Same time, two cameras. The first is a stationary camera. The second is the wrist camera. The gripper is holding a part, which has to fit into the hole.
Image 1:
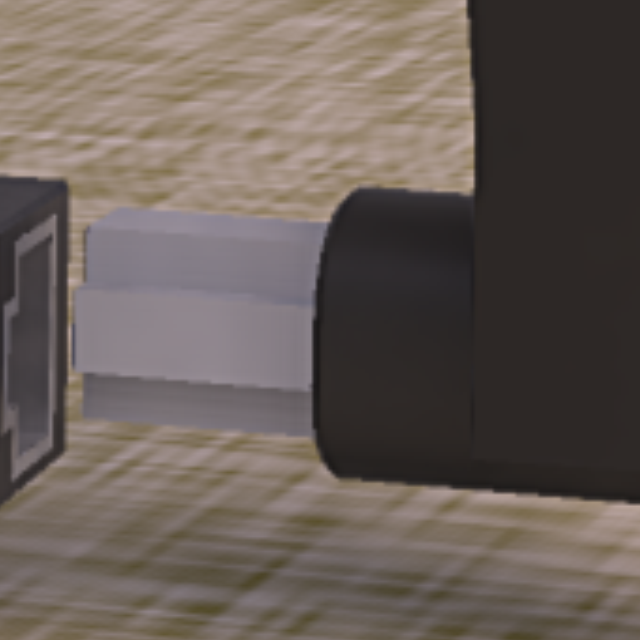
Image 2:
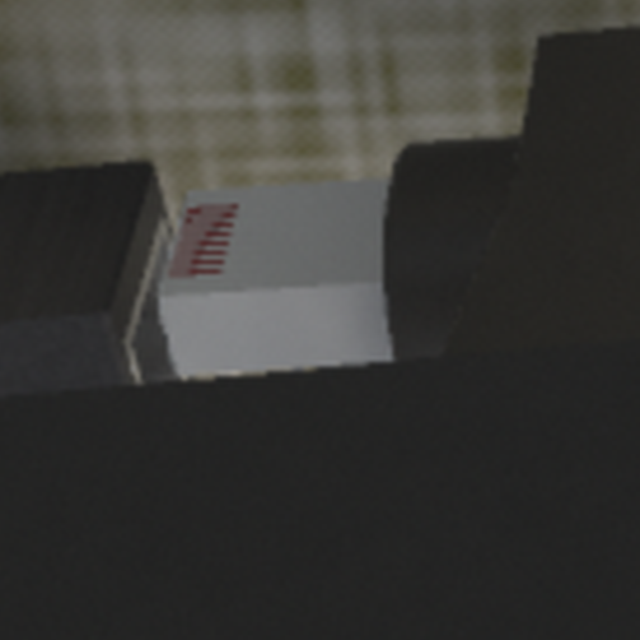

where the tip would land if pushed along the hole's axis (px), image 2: [139, 285]
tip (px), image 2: [179, 281]
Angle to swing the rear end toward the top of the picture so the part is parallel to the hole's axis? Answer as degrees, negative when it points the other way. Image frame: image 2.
2
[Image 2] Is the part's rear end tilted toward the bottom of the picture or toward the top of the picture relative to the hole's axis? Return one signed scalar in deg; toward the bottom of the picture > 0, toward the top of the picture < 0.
2
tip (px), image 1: [98, 312]
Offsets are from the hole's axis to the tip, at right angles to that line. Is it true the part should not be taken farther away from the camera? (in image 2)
No
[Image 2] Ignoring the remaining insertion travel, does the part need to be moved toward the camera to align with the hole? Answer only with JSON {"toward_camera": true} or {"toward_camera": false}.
{"toward_camera": false}
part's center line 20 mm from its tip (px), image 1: [423, 337]
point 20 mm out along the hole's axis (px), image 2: [450, 301]
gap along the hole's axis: 3 mm
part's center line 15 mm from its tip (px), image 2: [403, 267]
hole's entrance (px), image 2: [158, 328]
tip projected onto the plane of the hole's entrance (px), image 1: [54, 309]
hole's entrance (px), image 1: [33, 346]
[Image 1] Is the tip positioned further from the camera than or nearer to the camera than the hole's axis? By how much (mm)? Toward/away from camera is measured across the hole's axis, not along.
further, 4 mm
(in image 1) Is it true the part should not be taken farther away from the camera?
Yes
